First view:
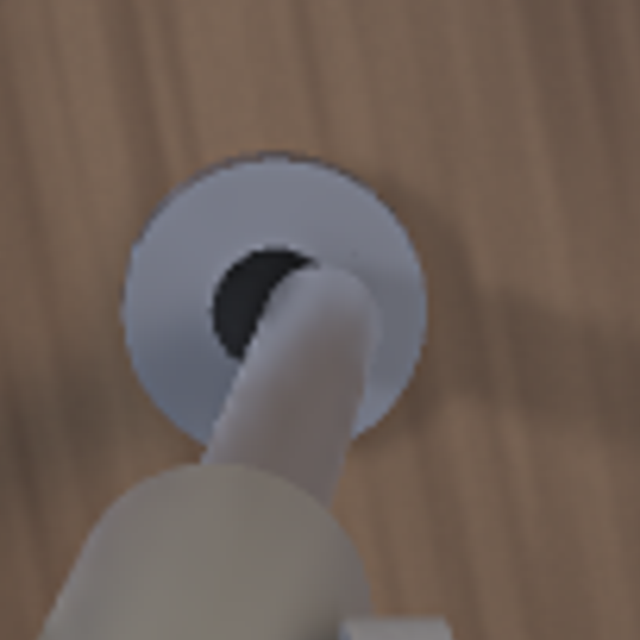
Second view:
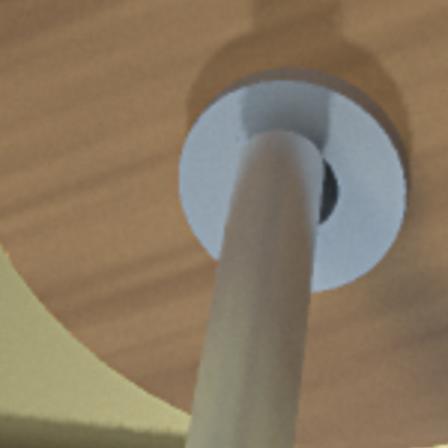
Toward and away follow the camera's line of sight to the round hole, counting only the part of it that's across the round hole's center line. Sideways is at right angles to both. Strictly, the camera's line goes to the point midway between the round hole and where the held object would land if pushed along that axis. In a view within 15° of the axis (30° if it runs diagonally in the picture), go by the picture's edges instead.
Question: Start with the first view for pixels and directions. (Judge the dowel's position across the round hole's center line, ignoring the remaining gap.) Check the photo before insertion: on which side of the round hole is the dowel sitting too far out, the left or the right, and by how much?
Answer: The right, 3.0 mm
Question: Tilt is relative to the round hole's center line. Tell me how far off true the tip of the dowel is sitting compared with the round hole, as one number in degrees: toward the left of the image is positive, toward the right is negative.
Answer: -10°
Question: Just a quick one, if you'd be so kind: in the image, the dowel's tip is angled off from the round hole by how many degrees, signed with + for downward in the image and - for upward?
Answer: -4°
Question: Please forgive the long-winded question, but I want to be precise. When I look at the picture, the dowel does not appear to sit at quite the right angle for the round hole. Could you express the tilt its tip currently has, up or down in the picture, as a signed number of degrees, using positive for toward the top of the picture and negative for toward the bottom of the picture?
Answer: +4°
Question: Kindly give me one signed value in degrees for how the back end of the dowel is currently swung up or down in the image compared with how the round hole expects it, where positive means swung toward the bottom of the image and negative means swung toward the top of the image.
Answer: +4°
